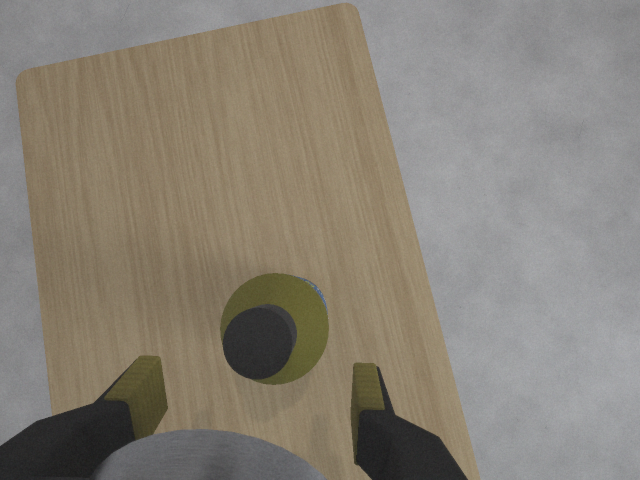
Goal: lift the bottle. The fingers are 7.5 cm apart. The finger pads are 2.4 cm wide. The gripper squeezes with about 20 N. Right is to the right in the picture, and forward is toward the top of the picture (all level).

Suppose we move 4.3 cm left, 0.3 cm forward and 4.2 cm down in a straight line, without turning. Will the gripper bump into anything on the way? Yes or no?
Yes
